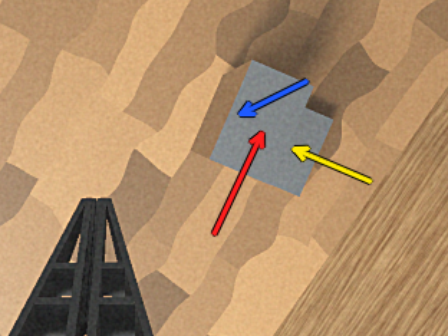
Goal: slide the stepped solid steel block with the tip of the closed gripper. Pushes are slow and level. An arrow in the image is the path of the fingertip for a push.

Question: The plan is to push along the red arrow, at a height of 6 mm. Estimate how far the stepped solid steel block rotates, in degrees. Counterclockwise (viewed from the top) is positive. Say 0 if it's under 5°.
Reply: 33

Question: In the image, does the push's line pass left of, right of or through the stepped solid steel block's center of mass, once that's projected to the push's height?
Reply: Right of it

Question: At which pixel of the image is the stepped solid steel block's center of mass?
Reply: (249, 126)

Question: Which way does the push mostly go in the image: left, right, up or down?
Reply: up

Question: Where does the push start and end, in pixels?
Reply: From (214, 233) to (261, 133)
